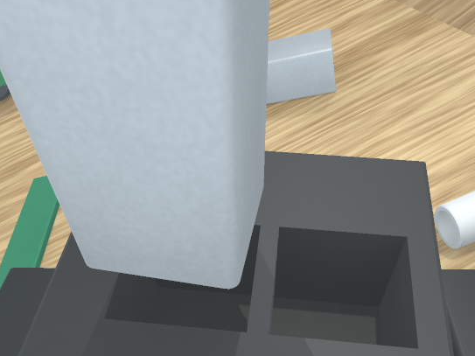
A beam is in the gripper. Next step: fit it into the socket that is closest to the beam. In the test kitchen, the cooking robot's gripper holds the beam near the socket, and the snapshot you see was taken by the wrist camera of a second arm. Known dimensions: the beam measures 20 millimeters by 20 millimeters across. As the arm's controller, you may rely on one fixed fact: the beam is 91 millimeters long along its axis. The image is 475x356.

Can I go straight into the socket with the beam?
No. Turn the beam 4° anticlockwise, as seen from its back end. Then slide it straight in.
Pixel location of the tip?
(179, 220)
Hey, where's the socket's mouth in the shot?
(187, 268)
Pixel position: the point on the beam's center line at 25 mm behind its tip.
(147, 29)
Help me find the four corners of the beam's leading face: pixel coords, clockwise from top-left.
(132, 162), (265, 179), (237, 290), (81, 266)
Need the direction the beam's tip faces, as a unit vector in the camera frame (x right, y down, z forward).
[0.01, 0.57, 0.82]
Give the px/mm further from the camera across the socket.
5.1
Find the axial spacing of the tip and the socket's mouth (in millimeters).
10.6 mm
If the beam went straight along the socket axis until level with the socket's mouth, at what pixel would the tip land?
(187, 268)
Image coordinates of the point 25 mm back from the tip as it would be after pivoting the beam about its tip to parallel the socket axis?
(148, 29)
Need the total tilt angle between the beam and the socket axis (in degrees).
0°
